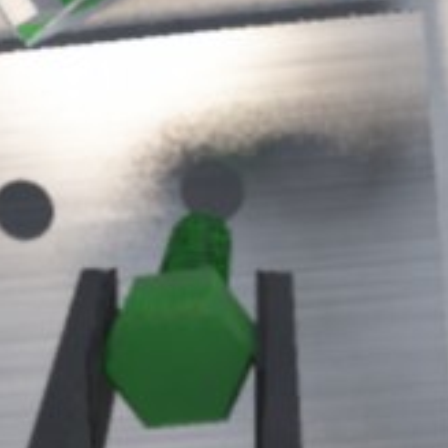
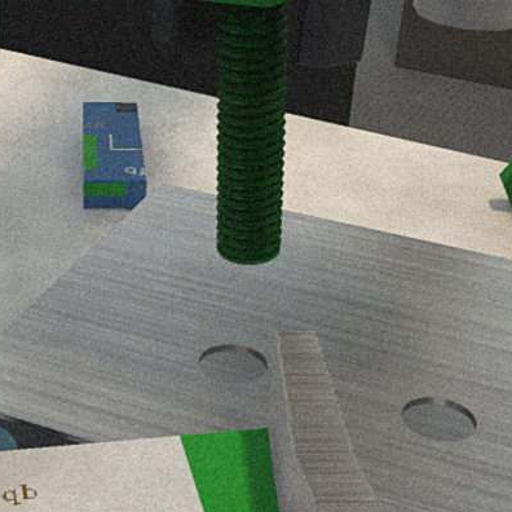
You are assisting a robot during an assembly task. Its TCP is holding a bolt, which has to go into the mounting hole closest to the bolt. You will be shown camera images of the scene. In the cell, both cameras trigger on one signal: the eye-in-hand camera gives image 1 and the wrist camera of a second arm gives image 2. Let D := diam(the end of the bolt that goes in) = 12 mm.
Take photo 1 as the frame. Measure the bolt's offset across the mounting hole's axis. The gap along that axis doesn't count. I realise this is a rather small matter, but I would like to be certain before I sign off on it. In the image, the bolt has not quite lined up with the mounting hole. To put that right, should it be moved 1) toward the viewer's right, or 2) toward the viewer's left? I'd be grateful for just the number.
2

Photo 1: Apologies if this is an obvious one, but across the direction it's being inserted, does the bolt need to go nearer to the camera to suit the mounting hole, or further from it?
nearer

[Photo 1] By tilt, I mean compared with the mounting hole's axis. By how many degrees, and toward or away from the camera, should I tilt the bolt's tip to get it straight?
3 degrees, toward the camera.

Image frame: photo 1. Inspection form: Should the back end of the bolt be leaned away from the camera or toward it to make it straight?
The back end should be leaned 3° away from the camera.

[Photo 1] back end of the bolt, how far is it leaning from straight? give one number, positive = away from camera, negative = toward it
-3°

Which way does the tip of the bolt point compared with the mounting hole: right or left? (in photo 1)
Left

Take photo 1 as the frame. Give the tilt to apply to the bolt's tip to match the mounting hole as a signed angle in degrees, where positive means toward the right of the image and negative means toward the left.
+2°
